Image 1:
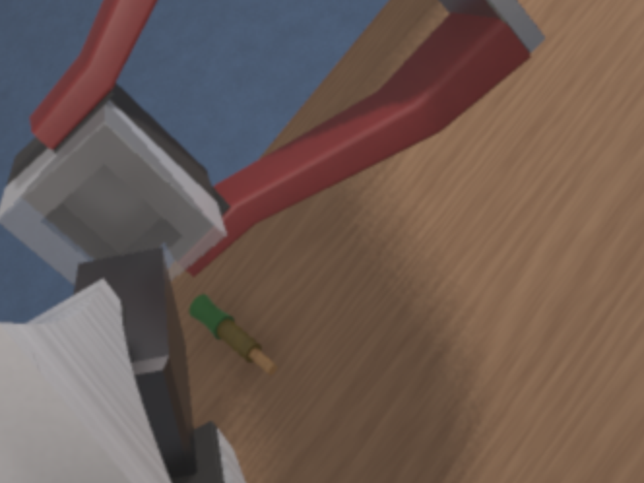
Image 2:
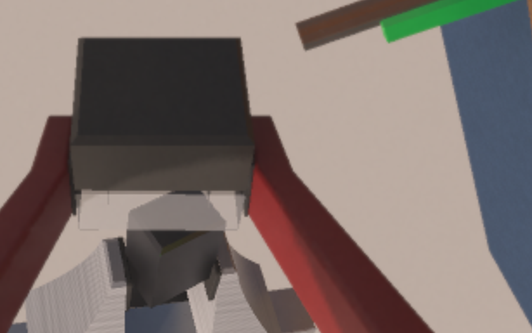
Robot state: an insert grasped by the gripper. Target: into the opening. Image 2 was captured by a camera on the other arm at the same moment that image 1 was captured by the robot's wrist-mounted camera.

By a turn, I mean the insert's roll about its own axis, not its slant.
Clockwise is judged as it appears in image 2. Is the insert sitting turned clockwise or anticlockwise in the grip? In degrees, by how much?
anticlockwise, 21 deg

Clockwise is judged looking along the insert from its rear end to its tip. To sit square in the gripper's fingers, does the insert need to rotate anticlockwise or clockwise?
anticlockwise
